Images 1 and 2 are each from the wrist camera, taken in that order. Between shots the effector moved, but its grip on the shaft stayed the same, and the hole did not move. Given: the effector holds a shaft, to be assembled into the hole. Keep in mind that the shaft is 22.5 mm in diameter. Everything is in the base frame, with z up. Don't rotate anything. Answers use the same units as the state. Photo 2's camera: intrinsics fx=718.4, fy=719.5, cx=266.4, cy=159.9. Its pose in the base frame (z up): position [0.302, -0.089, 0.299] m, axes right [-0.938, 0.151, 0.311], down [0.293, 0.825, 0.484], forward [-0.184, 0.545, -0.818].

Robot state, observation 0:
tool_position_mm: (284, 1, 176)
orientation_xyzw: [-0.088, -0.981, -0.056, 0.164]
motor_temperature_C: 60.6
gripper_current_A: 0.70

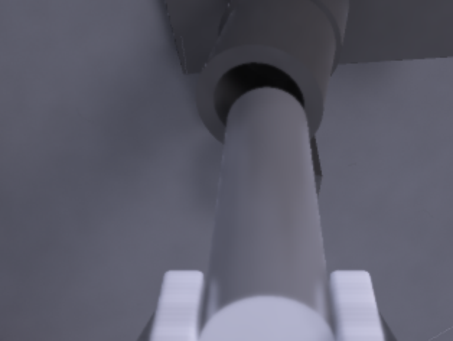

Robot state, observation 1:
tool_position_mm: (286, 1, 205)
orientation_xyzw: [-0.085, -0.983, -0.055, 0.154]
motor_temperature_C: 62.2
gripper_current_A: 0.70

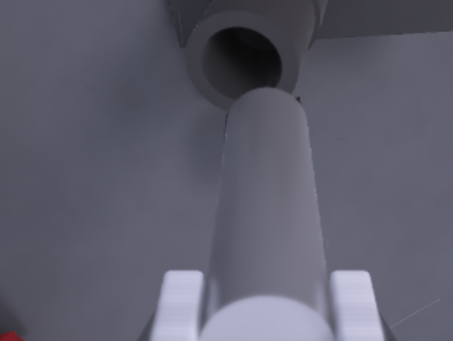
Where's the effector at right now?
(286, 1, 205)
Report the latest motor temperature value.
62.2 C
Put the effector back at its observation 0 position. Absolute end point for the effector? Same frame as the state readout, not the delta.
(284, 1, 176)
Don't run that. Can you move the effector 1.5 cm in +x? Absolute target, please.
(301, 1, 205)
